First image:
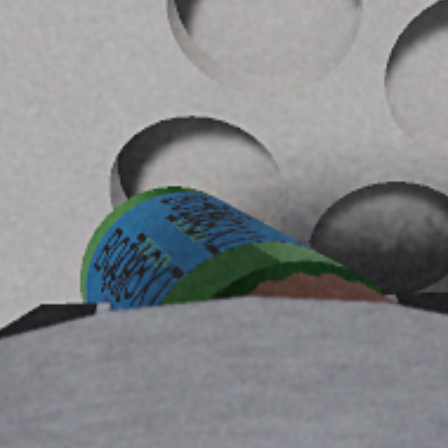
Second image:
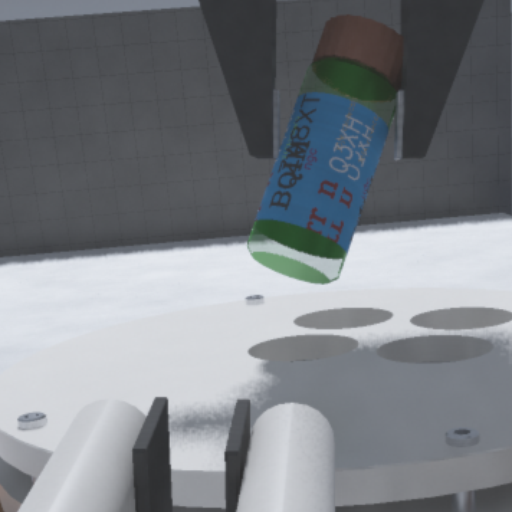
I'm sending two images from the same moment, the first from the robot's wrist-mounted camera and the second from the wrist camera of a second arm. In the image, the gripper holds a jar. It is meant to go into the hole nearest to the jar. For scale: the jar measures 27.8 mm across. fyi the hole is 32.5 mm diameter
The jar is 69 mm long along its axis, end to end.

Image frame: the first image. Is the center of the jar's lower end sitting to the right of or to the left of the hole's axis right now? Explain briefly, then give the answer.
Leading end at [167, 271], hole at [197, 194]
Gap along the axis ≈ 23.0 mm
Pushed straight in, it lands at [187, 194]
Its miss has a component of 9.7 px to the left
Scale that way ≈ 5.47 px/mm
Offset = 9.7 / 5.47 = 1.8 mm
Final answer: left
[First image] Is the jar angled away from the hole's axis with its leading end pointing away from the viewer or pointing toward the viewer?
away
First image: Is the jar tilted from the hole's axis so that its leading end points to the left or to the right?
left
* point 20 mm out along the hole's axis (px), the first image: [181, 260]
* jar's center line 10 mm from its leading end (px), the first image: [182, 286]
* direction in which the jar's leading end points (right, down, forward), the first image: [-0.38, -0.06, 0.92]
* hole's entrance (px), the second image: [303, 347]
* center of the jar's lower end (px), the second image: [290, 268]
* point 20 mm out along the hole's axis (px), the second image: [298, 278]
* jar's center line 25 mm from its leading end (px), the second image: [318, 185]
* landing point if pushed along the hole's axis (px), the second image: [296, 347]
